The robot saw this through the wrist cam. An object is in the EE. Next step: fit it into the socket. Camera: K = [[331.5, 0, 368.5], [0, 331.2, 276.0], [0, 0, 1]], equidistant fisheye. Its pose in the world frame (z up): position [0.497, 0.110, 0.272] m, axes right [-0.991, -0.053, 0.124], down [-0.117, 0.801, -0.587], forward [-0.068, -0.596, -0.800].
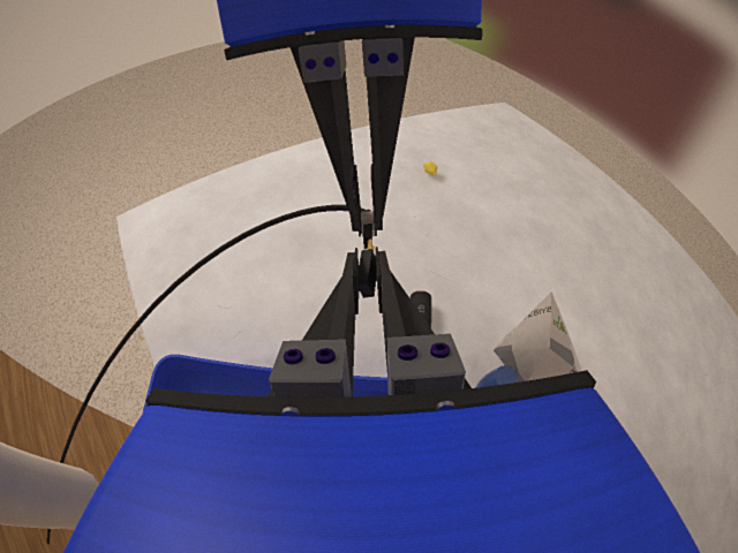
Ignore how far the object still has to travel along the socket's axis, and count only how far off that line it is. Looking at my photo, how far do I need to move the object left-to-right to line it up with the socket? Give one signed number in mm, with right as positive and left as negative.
-2.4 mm
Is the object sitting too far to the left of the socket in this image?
No
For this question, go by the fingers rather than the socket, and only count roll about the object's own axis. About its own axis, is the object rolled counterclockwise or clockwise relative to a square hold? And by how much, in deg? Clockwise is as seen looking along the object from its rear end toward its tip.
Unclear from this view: probably between 2 degrees counterclockwise and 35 degrees counterclockwise. I'd look again from closer, or from another side.
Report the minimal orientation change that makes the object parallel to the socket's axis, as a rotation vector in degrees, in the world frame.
[0, -1, 5]
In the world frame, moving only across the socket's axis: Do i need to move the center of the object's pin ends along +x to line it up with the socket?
Yes
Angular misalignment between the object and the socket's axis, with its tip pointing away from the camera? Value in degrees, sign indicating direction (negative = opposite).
0
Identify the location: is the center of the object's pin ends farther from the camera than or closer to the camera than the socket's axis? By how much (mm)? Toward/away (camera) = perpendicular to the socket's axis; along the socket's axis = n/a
4.3 mm closer
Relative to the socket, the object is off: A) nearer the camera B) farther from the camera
A
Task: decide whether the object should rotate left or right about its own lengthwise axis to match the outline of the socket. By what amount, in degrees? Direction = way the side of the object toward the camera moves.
Can't tell exactly from this view: somewhere between 4 degrees right and 37 degrees right. A closer look or another angle would help.
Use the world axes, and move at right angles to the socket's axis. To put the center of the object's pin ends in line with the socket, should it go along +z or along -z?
-z
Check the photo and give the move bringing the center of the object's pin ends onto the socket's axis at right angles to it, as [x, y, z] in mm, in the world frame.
[1.9, 0.5, -4.5]
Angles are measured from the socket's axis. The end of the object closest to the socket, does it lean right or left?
It leans right.
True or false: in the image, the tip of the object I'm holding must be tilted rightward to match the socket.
False
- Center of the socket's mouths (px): [367, 242]
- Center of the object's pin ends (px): [371, 243]
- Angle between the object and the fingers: 25 degrees
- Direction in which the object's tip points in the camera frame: [0.10, -0.73, 0.68]
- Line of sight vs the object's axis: 42 degrees
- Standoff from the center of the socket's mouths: 5.5 mm
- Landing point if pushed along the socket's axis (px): [371, 237]
